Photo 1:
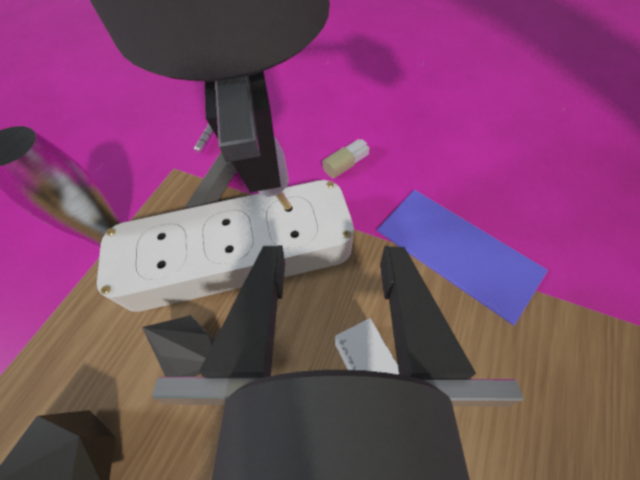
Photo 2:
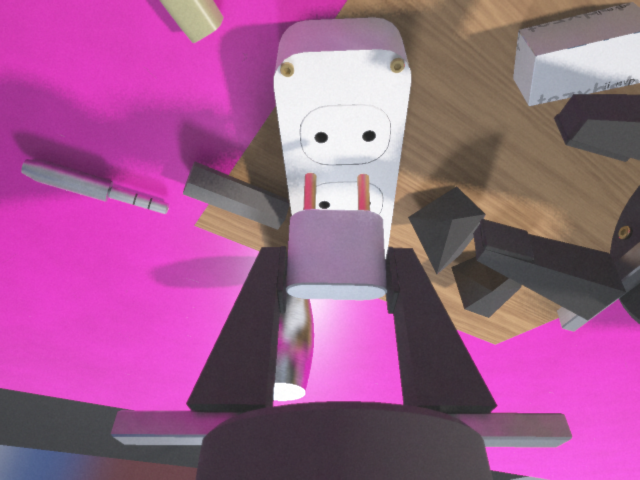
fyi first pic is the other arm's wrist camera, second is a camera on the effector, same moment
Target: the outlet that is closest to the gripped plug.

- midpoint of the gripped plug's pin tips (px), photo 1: [285, 192]
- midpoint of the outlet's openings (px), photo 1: [291, 221]
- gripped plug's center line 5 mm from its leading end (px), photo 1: [281, 187]
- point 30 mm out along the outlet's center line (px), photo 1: [285, 189]
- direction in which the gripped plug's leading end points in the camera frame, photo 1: [0.28, 0.45, 0.85]
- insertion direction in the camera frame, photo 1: [0.04, 0.50, 0.87]
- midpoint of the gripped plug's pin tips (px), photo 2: [336, 175]
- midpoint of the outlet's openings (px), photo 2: [345, 136]
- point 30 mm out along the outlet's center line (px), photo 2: [347, 189]
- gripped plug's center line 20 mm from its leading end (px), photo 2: [336, 224]
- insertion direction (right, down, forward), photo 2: [0.01, -0.77, 0.63]
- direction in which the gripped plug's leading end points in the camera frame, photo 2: [0.02, -0.90, 0.43]
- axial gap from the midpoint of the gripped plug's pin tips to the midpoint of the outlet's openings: 22.6 mm
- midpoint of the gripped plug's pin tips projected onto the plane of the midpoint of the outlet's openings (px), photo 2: [335, 137]
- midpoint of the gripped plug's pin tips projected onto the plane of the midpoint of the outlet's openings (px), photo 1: [290, 216]

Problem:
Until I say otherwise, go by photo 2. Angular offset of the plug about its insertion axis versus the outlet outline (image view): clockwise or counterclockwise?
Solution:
clockwise

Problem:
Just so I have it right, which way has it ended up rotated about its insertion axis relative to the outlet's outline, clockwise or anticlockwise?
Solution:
Clockwise

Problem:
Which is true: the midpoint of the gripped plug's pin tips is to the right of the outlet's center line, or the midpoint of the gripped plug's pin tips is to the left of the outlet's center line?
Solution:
left

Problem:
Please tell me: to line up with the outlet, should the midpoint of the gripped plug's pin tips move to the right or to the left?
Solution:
right

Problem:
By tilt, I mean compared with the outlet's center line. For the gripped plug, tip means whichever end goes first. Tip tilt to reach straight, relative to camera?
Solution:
14° away from the camera.

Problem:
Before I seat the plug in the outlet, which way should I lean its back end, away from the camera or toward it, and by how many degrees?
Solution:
Toward the camera, by 14 degrees.

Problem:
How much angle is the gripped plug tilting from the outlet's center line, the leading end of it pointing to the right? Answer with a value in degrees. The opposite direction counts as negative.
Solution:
2
